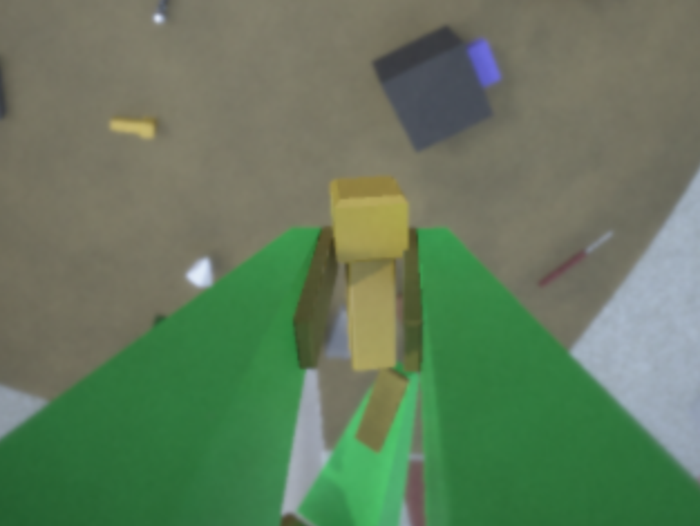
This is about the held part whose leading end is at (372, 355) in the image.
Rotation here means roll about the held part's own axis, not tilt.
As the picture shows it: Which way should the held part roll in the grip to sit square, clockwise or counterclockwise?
Clockwise

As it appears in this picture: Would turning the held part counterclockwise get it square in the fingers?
No

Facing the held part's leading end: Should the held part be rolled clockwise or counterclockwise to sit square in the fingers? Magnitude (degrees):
Counterclockwise, 11°
